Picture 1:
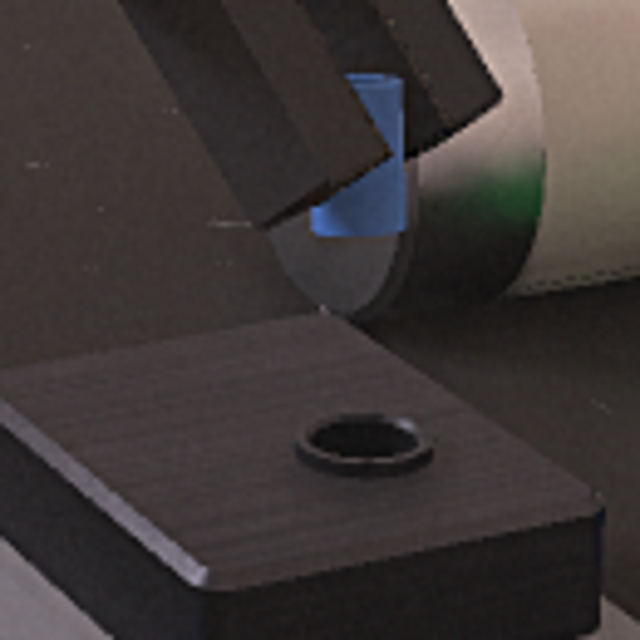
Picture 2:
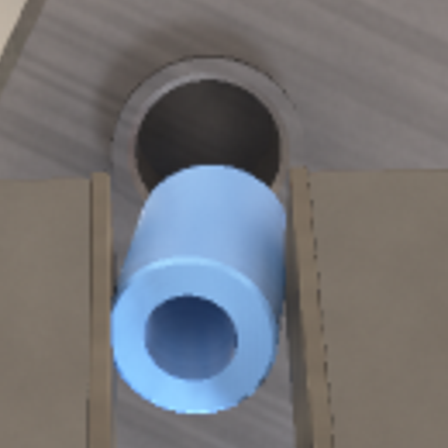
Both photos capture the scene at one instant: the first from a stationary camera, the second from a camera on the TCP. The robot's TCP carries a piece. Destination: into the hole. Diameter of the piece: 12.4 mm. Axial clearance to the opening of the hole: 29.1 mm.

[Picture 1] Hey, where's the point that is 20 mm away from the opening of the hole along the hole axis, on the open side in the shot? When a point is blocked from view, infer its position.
(366, 296)
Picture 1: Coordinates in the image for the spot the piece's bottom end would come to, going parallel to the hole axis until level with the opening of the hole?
(356, 432)
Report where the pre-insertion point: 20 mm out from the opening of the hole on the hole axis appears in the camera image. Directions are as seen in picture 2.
(214, 195)
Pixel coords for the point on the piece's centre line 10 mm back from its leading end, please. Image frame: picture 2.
(202, 284)
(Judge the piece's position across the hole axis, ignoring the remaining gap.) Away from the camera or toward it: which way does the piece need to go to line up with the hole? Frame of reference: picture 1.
toward
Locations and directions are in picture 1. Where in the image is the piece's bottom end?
(360, 228)
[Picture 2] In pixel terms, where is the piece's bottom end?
(213, 236)
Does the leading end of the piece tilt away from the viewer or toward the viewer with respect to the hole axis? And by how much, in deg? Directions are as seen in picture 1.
10° toward
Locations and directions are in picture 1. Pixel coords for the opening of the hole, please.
(364, 435)
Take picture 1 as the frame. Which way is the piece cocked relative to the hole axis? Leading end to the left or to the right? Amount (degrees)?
3° right
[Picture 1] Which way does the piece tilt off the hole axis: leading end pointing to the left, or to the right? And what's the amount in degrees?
3° right
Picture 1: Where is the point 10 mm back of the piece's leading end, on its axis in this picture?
(357, 153)
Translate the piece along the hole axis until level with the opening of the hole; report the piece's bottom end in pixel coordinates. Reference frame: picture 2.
(204, 167)
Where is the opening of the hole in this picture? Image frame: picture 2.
(208, 152)
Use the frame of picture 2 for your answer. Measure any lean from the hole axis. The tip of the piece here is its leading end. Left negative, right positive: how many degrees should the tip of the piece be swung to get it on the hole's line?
-6°
